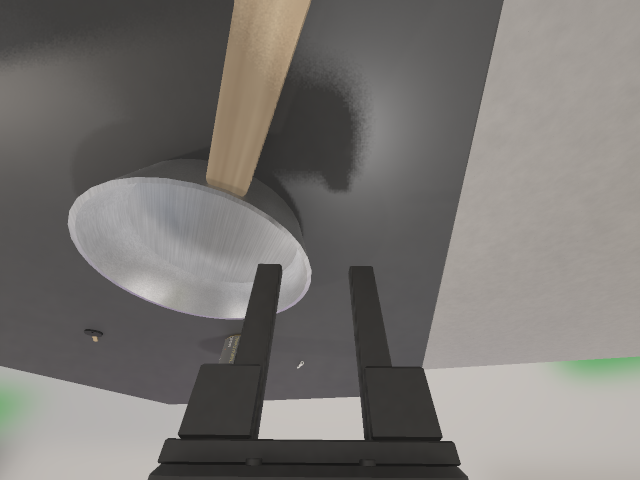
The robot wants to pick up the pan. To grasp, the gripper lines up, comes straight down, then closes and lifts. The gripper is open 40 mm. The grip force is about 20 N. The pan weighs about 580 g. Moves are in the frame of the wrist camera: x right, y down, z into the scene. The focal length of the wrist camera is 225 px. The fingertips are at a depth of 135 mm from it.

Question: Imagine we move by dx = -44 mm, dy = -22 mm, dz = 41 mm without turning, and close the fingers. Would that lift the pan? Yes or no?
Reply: No

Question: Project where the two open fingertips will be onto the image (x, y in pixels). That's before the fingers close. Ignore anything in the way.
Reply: [234, 233] and [285, 234]

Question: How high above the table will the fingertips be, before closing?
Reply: 19 mm

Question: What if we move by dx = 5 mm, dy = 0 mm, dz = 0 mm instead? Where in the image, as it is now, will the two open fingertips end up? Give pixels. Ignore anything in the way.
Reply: [290, 268] and [357, 270]

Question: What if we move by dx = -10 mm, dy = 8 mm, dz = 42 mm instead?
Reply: [277, 272] and [328, 273]
